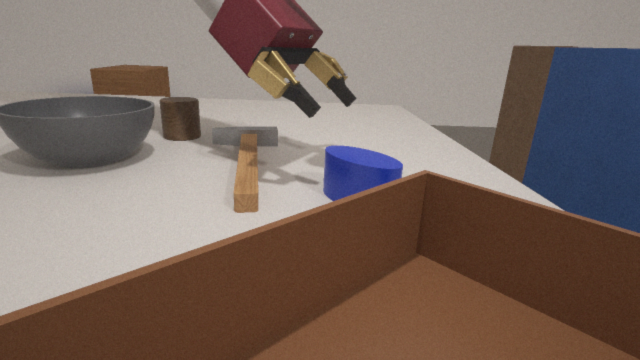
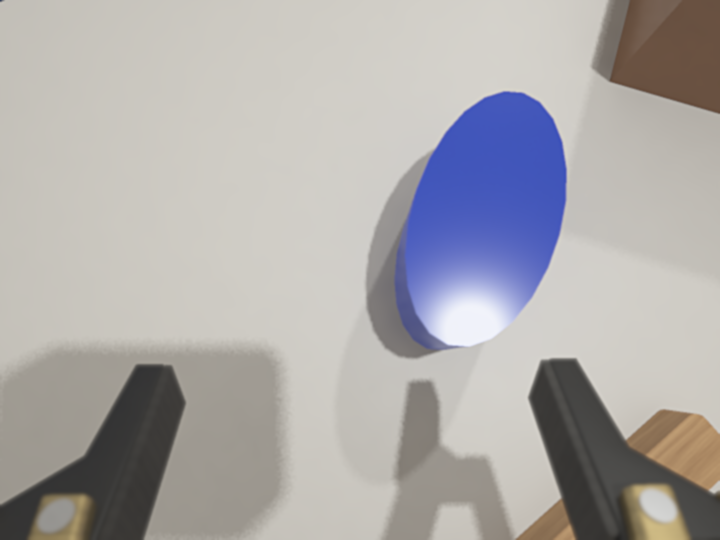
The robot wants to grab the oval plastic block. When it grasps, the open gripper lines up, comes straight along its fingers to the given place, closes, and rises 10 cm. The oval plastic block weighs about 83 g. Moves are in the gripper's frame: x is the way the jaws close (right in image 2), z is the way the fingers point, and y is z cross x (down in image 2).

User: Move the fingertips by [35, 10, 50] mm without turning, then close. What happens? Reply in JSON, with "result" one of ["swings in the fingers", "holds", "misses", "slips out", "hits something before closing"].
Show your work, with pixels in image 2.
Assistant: Open fingertips: [355, 261] and [595, 258]
Their height above the table: 29 mm
Way in: clear.
The fingers overlap it by 22 mm from their tips.
Width at the pads: 41 mm
Once gripped, the pads press on it about 10° from head-on.
Weight: about 83 g
Center of mass: [471, 230]
The pads can hold that.
Answer: {"result": "holds"}

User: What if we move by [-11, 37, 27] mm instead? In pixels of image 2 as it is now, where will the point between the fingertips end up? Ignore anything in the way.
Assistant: [318, 387]

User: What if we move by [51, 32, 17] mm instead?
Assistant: [549, 403]

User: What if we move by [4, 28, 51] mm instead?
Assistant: [367, 306]
